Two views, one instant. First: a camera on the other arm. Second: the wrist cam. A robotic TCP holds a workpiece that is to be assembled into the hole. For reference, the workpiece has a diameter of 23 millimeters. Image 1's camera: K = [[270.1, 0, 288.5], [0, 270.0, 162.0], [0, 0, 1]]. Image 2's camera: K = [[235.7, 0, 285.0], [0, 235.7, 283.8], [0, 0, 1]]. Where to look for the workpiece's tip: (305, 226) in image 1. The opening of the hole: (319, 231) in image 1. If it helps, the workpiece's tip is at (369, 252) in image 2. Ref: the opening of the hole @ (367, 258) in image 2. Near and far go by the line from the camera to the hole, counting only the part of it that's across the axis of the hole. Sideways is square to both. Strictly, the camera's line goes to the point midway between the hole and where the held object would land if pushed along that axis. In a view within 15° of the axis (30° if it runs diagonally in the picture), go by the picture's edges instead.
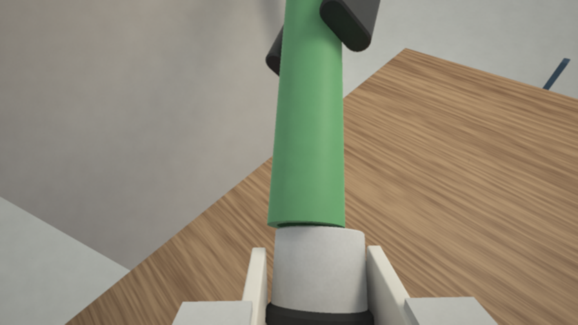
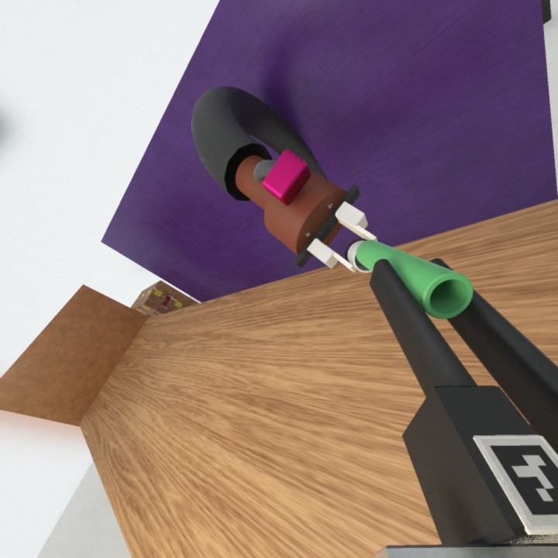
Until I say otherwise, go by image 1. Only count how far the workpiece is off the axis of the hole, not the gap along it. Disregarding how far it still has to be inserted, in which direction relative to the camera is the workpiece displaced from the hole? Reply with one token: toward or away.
toward

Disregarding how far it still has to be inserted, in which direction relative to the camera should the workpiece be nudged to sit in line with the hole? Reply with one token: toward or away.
away

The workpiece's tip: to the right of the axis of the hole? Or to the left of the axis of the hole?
Left

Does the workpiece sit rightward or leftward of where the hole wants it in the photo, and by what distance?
Leftward, 4.1 mm
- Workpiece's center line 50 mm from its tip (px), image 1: (310, 86)
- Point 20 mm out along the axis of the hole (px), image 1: (320, 170)
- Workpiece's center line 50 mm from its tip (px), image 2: (393, 266)
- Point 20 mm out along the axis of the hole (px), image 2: (376, 263)
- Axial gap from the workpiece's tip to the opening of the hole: 0.09 cm
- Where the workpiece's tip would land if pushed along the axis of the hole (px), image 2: (368, 252)
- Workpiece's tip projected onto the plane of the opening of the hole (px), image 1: (305, 229)

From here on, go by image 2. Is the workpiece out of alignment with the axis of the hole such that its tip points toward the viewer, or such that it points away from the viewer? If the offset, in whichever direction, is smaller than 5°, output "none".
none

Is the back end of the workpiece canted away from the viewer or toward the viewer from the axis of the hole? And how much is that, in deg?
Away, 0.5°
